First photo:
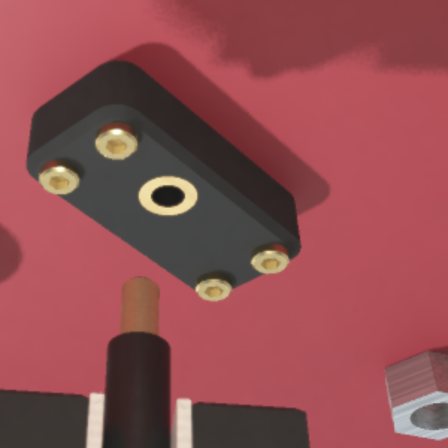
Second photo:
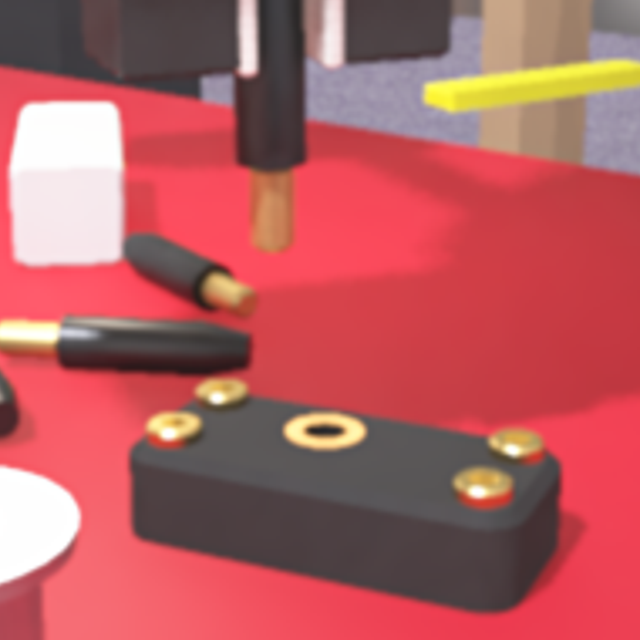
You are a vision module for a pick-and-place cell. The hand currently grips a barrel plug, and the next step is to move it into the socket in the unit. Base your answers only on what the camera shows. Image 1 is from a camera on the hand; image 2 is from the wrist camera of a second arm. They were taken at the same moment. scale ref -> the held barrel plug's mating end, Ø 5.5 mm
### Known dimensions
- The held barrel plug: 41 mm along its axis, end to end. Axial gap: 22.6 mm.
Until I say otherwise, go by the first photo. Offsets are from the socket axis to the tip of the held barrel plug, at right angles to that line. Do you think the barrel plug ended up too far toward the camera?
Yes
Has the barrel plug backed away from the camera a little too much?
No
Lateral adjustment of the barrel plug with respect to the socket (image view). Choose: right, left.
Right
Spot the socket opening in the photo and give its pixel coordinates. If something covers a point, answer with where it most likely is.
(167, 196)
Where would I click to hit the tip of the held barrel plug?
(140, 284)
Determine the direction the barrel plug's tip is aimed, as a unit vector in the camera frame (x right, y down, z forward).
[0.06, -0.70, 0.71]
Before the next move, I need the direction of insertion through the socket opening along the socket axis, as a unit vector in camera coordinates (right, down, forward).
[0.04, -0.70, 0.71]
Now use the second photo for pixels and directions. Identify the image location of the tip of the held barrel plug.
(273, 248)
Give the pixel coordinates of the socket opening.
(325, 430)
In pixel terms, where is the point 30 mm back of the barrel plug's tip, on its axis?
(267, 5)
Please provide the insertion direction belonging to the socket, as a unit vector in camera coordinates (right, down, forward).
[-0.01, 0.96, 0.28]
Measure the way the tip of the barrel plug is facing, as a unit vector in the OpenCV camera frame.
[0.01, 0.96, 0.29]
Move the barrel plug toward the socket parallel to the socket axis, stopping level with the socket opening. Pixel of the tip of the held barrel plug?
(273, 419)
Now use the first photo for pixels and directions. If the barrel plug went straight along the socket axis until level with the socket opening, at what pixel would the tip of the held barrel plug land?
(141, 171)
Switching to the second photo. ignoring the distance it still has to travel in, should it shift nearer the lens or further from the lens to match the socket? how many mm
nearer the lens, 3.9 mm
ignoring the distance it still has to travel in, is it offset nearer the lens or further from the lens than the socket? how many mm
further from the lens, 3.9 mm
